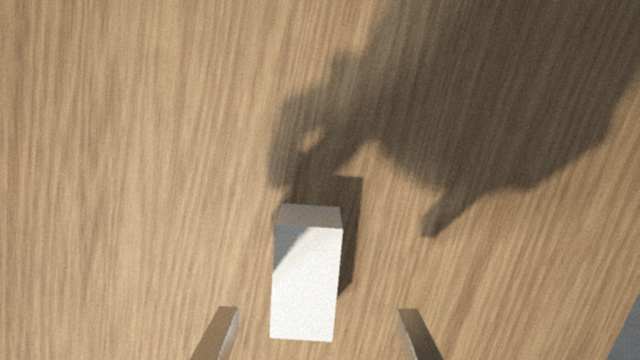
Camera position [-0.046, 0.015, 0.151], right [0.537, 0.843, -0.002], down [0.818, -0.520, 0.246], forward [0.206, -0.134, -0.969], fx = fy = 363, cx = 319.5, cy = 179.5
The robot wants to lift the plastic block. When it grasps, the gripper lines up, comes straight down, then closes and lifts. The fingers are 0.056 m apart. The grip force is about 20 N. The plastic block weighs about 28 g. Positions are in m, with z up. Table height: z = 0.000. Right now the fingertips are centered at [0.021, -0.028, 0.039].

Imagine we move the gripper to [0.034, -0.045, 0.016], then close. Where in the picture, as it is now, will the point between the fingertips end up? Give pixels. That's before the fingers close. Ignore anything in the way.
[303, 326]

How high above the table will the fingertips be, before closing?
0.016 m

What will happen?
It's held firmly, and lifts cleanly.

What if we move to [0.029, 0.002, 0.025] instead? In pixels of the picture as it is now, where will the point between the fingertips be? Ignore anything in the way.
[397, 275]

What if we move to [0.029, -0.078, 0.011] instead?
[235, 345]

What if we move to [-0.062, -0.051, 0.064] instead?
[60, 177]
